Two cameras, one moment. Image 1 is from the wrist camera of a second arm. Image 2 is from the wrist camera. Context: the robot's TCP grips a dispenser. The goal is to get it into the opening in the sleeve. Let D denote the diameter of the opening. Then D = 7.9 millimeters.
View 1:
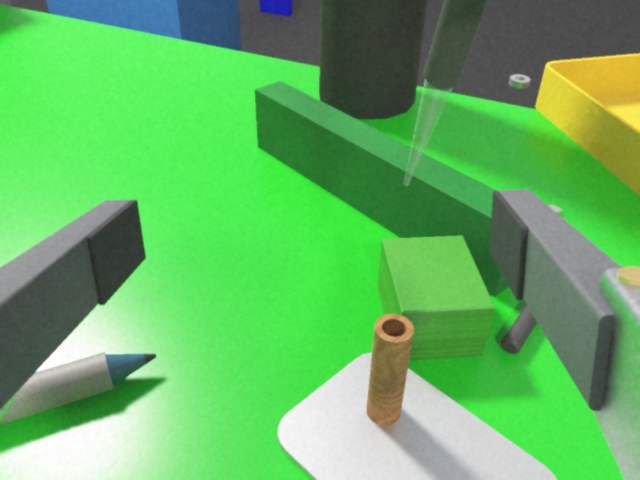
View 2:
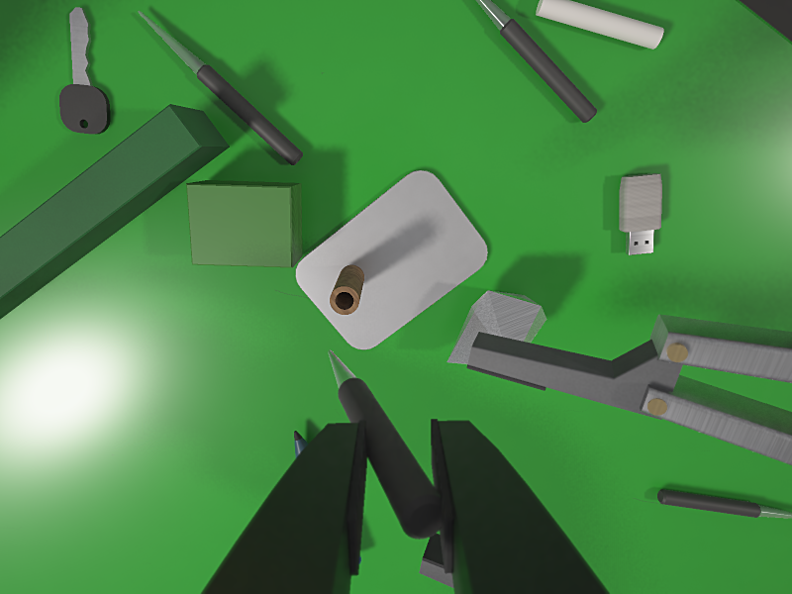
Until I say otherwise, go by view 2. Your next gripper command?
Swing the dispenser's tail end 14 degrees to the left and 8 degrees away from the viewer, pivoting on its tip. Move the dispenser 0.5 mm to the left and 1.7 mm toward the viewer. Then slide it straight in.
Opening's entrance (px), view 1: (394, 327)
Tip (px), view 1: (406, 184)
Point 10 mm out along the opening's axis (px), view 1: (396, 305)
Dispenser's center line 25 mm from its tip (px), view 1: (429, 113)
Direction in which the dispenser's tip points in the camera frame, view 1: [-0.10, 0.59, 0.80]
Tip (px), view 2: (329, 351)
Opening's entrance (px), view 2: (344, 300)
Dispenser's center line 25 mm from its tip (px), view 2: (344, 378)
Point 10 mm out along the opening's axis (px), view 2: (342, 307)
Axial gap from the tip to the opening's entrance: 55.2 mm
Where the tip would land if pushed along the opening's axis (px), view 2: (344, 304)
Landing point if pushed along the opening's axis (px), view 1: (388, 328)
